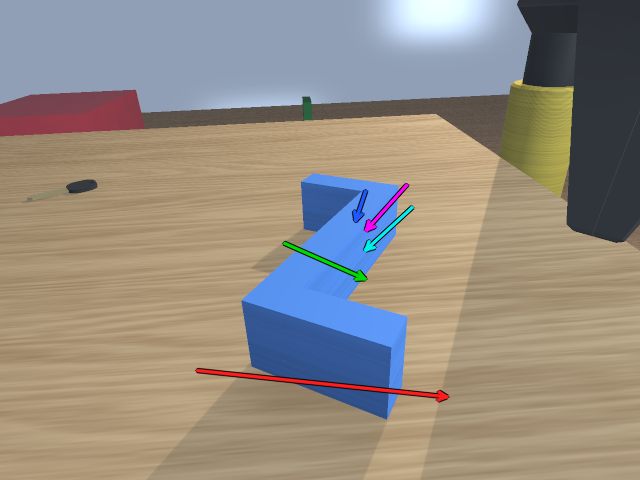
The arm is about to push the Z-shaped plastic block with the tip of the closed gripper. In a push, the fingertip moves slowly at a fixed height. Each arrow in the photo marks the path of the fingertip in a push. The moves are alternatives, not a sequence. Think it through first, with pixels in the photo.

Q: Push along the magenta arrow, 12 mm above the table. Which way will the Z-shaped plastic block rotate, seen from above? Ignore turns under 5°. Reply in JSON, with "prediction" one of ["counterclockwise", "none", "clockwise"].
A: Center of mass: (338, 258)
Path: (406, 185) to (366, 229)
Looking along the push, its line passes 1 mm right of the center of mass.
That leaves almost no lever to turn it.
Answer: {"prediction": "none"}

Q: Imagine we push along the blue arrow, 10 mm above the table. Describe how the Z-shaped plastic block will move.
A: Center of mass: (338, 258)
Path: (365, 191) to (355, 220)
The line of the push goes through the center of mass.
That leaves almost no lever to turn it.
Answer: It slides along with almost no turn.

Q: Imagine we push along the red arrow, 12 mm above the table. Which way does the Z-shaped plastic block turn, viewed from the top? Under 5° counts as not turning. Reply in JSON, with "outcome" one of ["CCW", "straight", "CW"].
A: Center of mass: (338, 258)
Path: (197, 370) to (446, 396)
Looking along the push, its line passes 68 mm right of the center of mass.
Pushing on the right turns it counterclockwise.
Answer: {"outcome": "CCW"}
